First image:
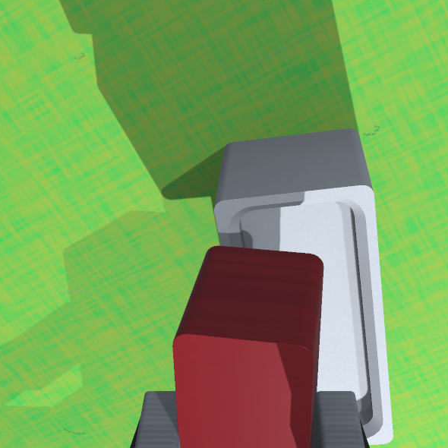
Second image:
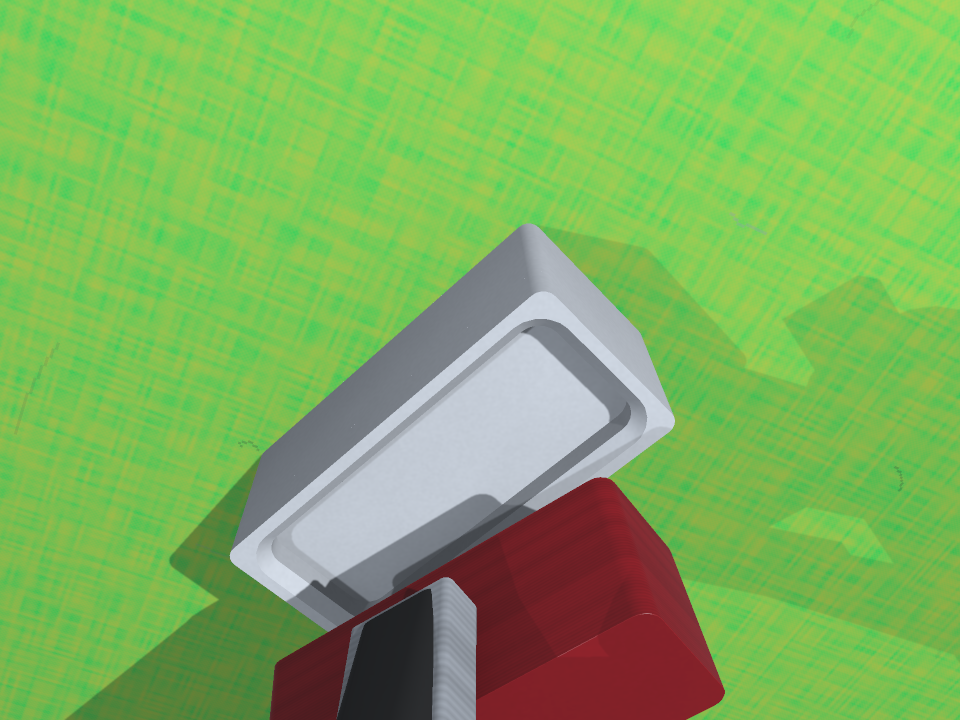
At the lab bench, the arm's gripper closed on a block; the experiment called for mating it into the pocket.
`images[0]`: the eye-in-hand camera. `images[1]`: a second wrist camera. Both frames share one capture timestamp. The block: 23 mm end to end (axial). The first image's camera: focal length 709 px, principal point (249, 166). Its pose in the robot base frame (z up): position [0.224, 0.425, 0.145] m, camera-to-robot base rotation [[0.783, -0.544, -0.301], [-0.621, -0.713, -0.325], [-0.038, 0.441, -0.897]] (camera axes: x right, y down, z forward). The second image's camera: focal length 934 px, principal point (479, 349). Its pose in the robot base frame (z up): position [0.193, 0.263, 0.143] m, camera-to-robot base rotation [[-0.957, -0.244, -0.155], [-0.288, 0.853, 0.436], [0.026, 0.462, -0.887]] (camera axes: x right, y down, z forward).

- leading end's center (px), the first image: (262, 376)
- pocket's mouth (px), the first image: (311, 333)
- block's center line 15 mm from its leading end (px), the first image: (250, 439)
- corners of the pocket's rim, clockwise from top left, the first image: (235, 217), (353, 204), (375, 431), (275, 439)
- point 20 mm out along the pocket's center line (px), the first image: (315, 404)
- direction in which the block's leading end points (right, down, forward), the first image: [0.15, -0.45, 0.88]
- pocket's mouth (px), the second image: (444, 492)
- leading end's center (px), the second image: (469, 613)
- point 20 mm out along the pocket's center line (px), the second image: (444, 582)
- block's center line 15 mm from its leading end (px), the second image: (481, 703)
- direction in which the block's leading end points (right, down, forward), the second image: [-0.11, -0.53, 0.84]
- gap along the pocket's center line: 15.9 mm
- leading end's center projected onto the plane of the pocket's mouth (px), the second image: (468, 540)
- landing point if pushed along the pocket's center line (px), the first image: (264, 322)
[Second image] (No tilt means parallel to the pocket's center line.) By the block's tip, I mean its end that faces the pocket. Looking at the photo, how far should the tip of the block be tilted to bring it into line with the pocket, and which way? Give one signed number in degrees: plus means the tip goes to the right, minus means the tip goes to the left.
5°
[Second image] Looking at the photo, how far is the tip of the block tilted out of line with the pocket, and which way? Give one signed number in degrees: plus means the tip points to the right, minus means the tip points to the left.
-5°
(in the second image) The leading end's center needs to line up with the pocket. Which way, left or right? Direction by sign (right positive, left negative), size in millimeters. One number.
-3.5
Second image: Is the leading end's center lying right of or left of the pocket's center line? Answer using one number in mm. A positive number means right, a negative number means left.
3.5
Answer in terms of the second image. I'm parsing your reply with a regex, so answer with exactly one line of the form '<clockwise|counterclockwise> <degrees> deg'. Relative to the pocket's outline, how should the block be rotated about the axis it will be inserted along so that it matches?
counterclockwise 8 deg
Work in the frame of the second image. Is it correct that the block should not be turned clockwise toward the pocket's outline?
Yes
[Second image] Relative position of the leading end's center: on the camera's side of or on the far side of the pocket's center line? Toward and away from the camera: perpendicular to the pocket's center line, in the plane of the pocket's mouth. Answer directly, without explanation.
far side
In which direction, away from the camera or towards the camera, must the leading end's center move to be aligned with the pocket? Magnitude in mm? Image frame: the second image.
towards, 9.4 mm
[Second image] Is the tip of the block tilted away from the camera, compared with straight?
No
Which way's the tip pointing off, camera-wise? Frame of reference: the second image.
Toward the camera.
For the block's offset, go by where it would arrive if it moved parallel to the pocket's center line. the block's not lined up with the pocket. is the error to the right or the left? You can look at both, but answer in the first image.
to the left
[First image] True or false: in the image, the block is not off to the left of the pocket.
False
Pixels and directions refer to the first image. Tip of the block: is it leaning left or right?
Right.
